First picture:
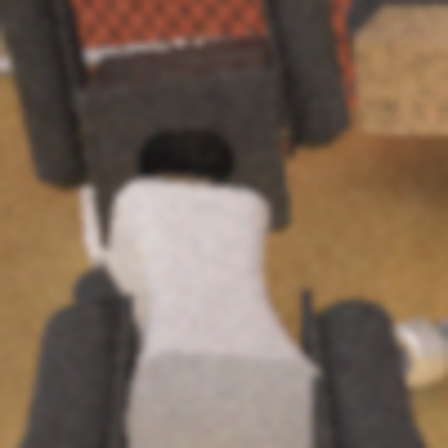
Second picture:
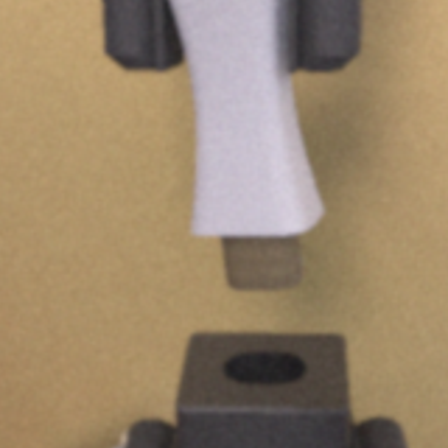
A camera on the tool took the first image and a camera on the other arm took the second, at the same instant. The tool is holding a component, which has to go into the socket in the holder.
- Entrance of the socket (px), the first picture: (185, 162)
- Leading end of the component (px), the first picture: (181, 206)
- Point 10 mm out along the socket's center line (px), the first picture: (181, 187)
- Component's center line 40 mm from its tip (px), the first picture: (222, 407)
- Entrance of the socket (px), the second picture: (264, 367)
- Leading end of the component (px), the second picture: (265, 282)
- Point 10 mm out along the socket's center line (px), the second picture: (263, 301)
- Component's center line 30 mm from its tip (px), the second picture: (237, 46)
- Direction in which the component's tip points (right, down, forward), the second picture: [0.11, 0.95, 0.29]
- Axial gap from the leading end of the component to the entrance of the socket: 12.0 mm
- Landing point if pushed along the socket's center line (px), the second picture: (266, 361)
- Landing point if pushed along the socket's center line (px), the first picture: (186, 175)
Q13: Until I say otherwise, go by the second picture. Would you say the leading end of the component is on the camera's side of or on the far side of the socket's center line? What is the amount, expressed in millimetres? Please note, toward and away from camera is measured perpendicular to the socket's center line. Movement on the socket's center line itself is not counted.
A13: Far side, 1.5 mm
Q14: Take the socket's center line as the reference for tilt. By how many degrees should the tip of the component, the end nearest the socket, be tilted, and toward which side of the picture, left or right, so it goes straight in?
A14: 6° to the left
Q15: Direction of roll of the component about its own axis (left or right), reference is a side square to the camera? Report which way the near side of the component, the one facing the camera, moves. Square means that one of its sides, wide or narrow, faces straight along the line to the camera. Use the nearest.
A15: Left
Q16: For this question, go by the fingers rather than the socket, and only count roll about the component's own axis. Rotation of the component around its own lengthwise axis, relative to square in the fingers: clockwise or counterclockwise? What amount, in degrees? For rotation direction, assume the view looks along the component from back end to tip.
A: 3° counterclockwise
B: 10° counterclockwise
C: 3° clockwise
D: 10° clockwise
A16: D
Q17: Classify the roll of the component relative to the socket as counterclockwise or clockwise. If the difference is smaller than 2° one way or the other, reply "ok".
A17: Clockwise
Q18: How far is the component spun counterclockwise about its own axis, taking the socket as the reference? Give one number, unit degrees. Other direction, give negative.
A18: -16
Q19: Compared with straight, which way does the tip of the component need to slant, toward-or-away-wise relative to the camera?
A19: Away from the camera
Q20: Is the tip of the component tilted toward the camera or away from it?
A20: toward
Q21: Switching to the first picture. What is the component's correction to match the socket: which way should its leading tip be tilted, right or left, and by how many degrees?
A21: Right, 8 degrees
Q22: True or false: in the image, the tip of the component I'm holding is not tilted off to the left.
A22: False
